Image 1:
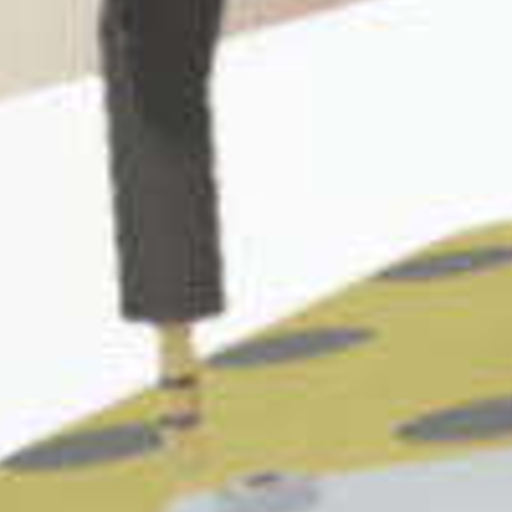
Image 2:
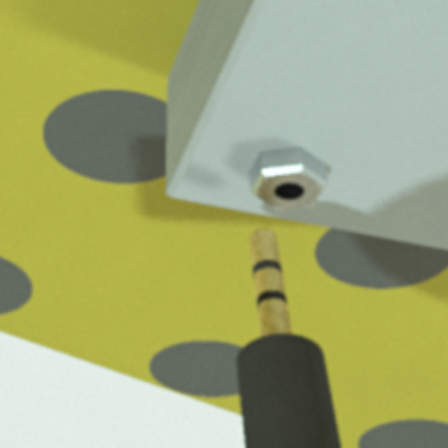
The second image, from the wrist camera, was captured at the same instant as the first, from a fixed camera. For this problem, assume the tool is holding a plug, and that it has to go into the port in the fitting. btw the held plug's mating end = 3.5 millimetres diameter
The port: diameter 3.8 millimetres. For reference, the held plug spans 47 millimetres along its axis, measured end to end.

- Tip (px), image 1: [184, 468]
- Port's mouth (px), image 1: [263, 479]
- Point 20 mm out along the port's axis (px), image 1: [225, 259]
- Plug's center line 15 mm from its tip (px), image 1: [172, 303]
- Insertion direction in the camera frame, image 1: [0.17, 0.97, 0.18]
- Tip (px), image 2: [262, 234]
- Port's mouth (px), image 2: [289, 191]
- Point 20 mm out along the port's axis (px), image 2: [312, 386]
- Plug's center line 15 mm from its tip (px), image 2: [281, 370]
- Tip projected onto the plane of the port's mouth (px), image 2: [261, 220]
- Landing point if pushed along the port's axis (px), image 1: [188, 487]
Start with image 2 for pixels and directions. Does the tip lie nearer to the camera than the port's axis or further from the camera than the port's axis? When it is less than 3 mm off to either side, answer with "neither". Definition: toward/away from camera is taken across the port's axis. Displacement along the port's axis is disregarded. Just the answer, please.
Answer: Further
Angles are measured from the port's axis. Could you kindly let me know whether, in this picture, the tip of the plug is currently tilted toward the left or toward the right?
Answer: The tip is tilted toward the left.
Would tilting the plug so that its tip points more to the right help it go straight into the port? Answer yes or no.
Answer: yes
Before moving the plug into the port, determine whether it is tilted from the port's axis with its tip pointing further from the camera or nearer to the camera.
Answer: Further
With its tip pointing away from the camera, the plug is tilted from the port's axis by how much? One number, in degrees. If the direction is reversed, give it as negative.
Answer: 5
